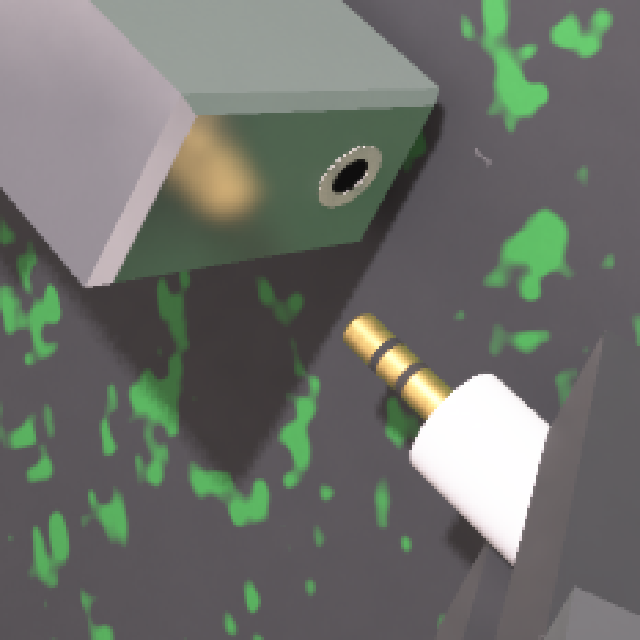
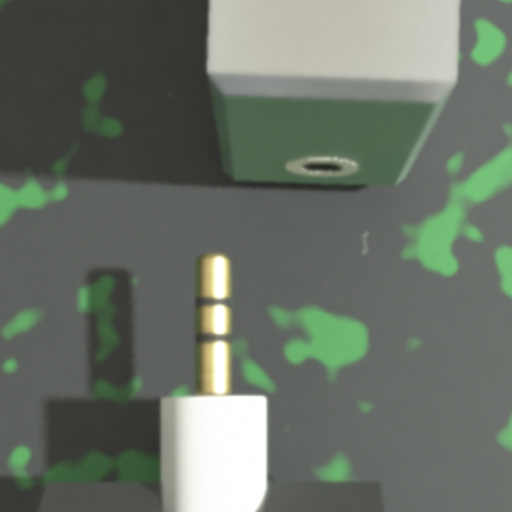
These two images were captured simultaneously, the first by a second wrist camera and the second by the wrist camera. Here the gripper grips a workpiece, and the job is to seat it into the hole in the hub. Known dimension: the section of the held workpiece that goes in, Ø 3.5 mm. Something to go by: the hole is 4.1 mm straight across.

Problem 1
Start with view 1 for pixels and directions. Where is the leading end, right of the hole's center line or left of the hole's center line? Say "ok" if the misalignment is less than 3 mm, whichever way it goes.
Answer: Left

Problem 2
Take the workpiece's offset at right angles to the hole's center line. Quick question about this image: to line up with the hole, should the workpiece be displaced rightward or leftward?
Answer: It should be displaced rightward.

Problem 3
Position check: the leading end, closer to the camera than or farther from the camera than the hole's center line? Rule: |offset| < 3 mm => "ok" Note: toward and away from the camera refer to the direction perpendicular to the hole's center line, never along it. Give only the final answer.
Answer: Farther

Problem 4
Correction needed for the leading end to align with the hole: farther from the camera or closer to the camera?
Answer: Closer

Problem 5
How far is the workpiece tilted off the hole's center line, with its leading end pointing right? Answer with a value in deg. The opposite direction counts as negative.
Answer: -2

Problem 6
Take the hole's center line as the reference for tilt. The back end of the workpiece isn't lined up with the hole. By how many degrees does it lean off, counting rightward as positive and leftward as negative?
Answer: +2°
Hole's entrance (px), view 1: (350, 176)
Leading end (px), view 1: (355, 325)
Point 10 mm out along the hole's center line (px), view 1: (416, 240)
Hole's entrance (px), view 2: (322, 167)
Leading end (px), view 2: (212, 255)
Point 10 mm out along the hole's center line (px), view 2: (318, 268)
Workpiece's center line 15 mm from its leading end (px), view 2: (213, 408)
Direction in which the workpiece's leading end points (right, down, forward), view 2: [0.00, -1.00, -0.02]
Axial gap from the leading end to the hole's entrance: 9.3 mm
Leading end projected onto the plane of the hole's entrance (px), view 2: (215, 161)
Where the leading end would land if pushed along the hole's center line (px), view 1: (296, 264)

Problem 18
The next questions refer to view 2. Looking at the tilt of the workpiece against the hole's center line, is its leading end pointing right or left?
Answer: Left
